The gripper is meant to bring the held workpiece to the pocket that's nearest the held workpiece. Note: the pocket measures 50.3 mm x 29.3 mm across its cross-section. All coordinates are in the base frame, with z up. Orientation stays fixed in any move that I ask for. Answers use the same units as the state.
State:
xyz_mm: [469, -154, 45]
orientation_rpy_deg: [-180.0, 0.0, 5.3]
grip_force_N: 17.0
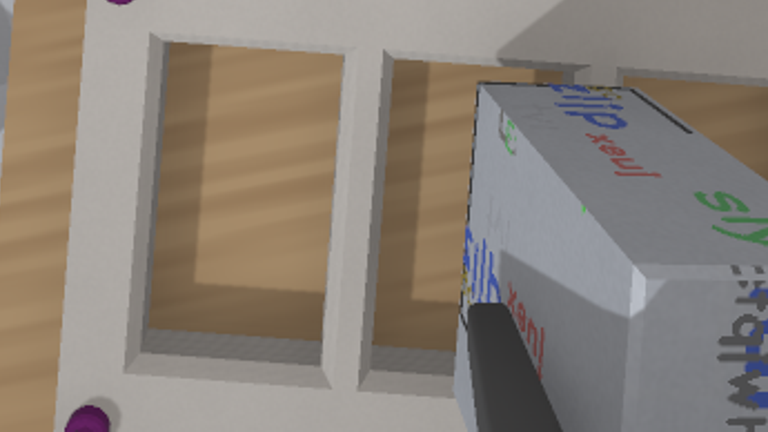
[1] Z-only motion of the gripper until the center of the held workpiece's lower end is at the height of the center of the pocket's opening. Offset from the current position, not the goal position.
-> [0, 0, -2]
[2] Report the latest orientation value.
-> [-180.0, 0.0, 5.3]
